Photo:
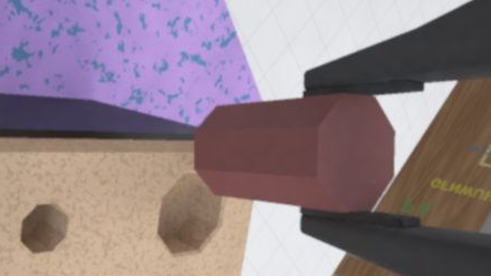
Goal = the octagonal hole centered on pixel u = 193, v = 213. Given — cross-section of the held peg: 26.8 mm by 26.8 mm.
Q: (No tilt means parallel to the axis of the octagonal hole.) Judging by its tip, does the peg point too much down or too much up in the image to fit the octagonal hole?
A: down
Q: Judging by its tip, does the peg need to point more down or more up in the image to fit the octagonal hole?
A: up
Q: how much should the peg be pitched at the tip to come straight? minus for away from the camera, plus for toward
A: +11°
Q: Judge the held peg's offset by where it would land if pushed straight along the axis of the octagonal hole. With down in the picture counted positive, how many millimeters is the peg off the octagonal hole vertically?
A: -23 mm
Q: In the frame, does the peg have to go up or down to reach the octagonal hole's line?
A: It has to go down in the frame.
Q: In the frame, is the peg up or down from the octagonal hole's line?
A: It's up from the line in the frame.
